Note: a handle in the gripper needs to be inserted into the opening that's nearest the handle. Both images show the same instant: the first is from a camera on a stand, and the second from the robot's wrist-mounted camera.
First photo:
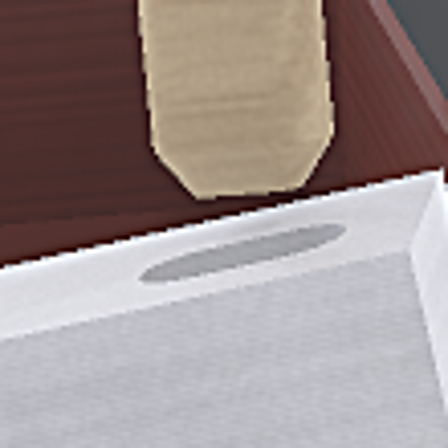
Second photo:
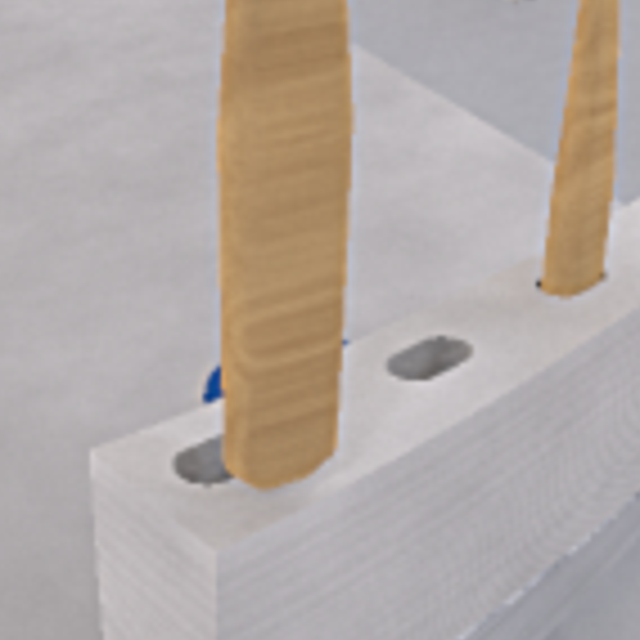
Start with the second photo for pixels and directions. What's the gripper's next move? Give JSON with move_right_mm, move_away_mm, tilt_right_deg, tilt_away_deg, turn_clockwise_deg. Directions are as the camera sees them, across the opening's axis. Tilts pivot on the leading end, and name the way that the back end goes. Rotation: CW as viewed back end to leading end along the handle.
{"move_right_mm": -7.2, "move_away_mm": 8.0, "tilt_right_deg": 1, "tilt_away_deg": 9, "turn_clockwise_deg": -16}
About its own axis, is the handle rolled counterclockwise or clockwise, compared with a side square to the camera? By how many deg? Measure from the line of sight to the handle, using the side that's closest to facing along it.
counterclockwise, 26 degrees
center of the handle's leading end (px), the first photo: x=248, y=190
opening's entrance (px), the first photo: x=242, y=253
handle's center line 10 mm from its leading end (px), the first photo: x=235, y=68
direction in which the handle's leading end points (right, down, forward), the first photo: [0.12, 0.95, 0.28]
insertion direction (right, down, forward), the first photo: [0.25, 0.90, 0.35]
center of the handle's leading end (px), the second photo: x=280, y=473
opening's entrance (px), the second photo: x=228, y=455
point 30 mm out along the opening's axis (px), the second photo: x=230, y=272
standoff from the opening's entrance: 2.8 mm
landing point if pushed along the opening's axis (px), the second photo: x=280, y=488
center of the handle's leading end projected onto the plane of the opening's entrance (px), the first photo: x=256, y=223
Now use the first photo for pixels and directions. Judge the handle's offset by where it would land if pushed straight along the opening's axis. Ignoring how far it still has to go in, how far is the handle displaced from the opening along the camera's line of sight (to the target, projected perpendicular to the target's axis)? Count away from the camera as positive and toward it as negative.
+10.6 mm
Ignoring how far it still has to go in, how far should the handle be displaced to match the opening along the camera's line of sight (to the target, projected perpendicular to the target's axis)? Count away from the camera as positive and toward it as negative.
-10.6 mm
